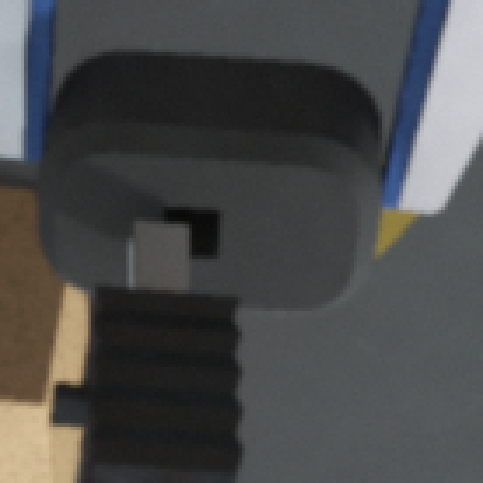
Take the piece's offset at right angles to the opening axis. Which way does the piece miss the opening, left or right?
left
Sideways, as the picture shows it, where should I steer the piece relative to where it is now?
Further right
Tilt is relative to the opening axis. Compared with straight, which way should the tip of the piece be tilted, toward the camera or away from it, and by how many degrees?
Away from the camera, 13°
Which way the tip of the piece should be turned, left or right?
It should be turned to the right.
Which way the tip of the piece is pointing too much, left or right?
It points too much to the left.
